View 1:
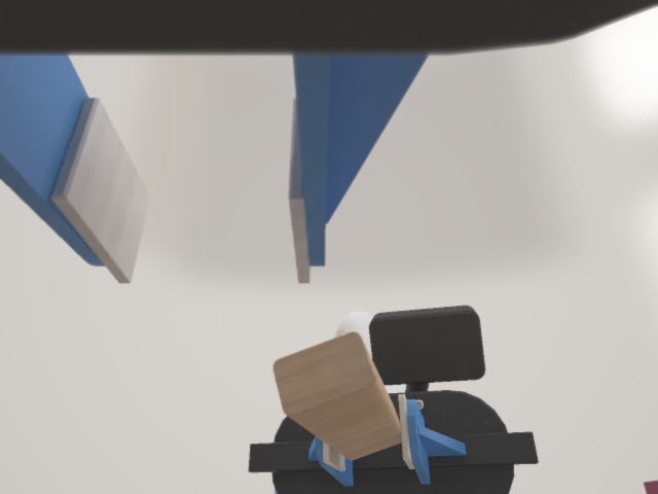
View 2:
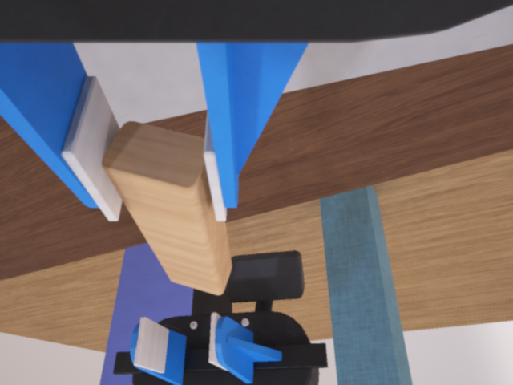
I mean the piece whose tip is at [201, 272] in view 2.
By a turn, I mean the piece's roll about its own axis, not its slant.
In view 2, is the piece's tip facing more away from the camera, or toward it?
away
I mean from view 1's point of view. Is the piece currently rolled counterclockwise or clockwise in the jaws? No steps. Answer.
counterclockwise
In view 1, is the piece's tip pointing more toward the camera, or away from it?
toward
